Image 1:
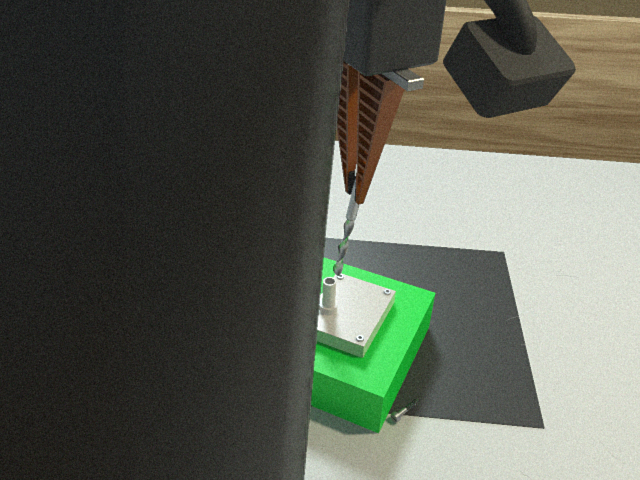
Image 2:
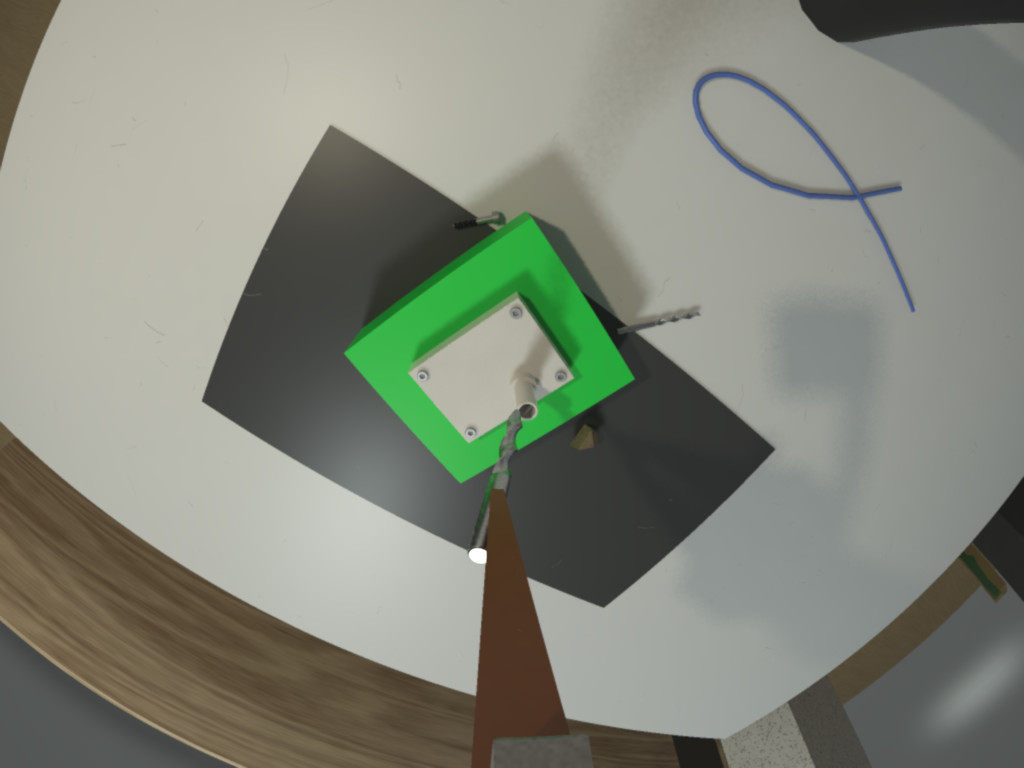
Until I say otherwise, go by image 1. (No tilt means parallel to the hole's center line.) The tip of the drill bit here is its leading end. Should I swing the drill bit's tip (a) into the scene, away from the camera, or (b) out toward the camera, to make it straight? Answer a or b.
a

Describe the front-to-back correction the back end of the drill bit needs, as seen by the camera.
Leaning toward the camera

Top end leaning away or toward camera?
away

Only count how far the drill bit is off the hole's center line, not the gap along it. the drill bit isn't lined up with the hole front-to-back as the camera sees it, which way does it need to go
forward, toward the camera

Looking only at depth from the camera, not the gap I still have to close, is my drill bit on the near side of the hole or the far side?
It's on the far side.

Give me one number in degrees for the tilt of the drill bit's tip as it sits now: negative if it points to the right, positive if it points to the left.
+9°

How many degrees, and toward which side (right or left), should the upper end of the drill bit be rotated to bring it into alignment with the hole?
9° to the left

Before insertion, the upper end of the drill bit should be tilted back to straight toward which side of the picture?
Left

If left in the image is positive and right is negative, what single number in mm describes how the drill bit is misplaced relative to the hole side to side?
-4.9 mm
